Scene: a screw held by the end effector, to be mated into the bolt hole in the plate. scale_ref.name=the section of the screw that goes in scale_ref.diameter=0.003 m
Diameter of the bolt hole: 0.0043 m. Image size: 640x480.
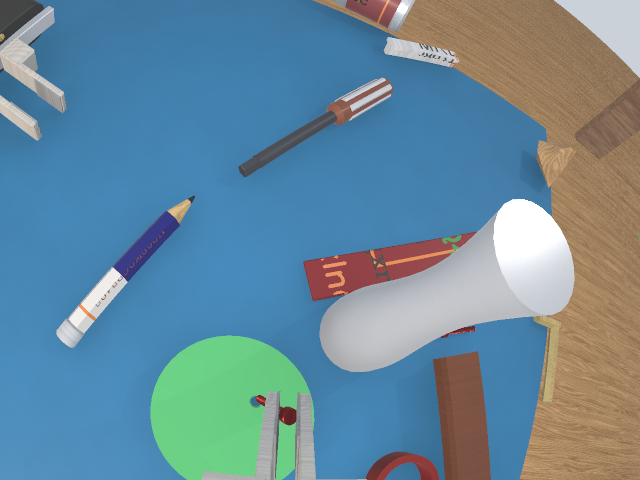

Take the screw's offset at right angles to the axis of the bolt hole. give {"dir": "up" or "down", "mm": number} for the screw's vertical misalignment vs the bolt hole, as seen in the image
{"dir": "up", "mm": 1.8}
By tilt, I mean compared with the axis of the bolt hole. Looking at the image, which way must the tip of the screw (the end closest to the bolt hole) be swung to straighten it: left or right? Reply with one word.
right
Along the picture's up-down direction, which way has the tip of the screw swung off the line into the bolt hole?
Upward
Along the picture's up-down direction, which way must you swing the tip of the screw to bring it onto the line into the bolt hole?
Downward
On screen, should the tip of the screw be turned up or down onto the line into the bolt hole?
down
